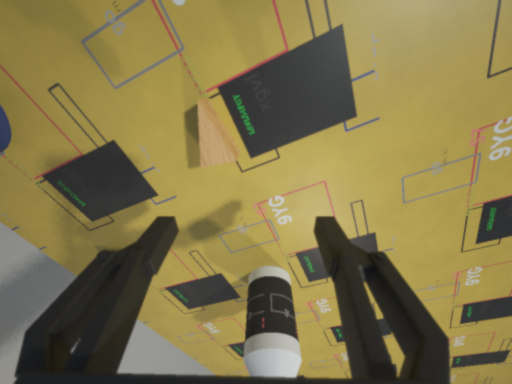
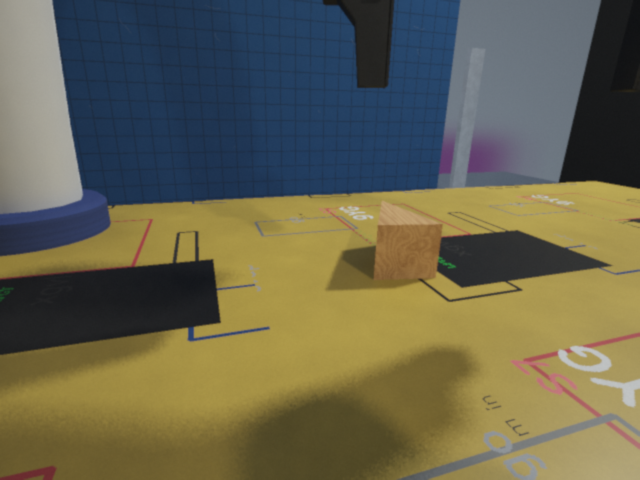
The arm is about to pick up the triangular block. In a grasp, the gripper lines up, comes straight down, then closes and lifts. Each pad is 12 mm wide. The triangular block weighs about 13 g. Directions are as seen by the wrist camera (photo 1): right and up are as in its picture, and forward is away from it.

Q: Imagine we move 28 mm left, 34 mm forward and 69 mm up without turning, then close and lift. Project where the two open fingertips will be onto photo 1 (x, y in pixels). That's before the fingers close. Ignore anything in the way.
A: (158, 129) and (265, 128)

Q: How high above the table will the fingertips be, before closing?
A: 21 mm

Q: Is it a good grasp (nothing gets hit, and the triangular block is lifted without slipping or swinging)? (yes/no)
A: yes

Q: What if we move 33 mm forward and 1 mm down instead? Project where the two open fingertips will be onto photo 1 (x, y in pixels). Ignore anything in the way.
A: (193, 218) and (301, 218)

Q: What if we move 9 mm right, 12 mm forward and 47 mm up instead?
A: (197, 150) and (322, 149)

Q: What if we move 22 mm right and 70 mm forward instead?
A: (228, 212) and (315, 212)

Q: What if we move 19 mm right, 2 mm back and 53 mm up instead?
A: (207, 137) and (348, 135)
